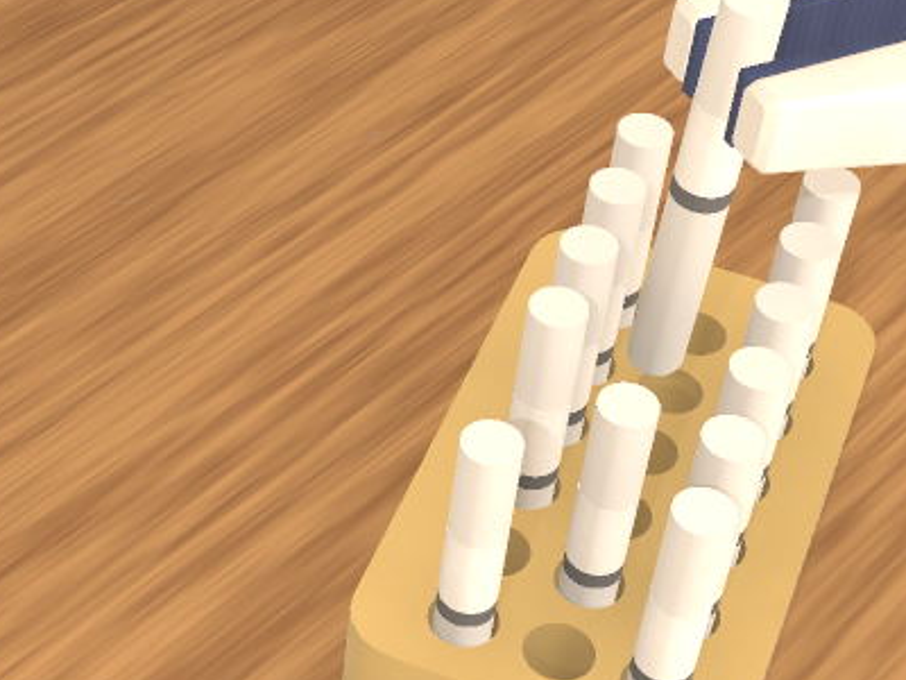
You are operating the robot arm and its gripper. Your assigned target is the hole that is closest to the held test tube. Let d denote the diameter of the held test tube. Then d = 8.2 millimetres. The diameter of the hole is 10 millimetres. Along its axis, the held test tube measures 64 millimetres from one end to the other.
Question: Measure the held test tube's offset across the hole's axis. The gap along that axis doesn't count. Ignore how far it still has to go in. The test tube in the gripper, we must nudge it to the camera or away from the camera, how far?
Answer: To the camera, 2 mm.
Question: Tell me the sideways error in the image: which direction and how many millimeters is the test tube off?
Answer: Left, 2 mm
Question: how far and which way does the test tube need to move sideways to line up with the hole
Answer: 2 mm right
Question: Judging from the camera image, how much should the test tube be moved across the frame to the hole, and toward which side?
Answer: 2 mm toward the right
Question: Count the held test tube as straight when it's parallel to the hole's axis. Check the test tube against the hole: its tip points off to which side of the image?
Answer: Left
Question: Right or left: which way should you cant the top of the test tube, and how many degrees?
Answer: Left, 2 degrees
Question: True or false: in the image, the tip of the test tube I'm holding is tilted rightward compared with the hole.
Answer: False
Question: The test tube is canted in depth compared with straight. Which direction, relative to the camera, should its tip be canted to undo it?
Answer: Toward the camera
